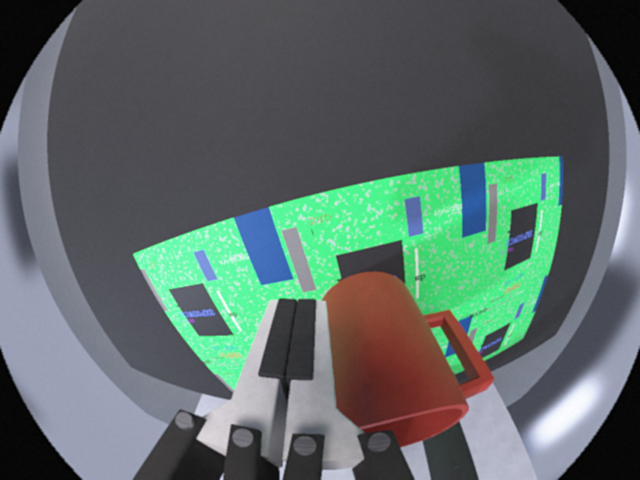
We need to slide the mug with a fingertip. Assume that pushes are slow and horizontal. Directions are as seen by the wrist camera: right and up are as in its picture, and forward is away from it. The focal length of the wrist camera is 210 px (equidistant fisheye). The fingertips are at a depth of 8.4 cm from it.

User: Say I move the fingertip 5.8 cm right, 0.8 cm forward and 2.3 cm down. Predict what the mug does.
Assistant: It slides, and turns clockwise by about 35° (seen from above).

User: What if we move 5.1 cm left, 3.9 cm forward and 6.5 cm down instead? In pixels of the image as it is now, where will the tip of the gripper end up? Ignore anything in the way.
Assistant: (238, 376)

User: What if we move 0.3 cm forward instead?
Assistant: (299, 320)

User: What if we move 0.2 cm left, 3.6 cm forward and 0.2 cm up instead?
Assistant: (300, 295)

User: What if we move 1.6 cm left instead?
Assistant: (262, 320)

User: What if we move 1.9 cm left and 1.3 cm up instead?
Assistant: (255, 292)

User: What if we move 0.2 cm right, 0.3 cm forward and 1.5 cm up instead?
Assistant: (303, 286)

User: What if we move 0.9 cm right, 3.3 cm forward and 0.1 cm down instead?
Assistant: (320, 303)

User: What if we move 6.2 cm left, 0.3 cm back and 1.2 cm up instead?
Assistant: (171, 288)
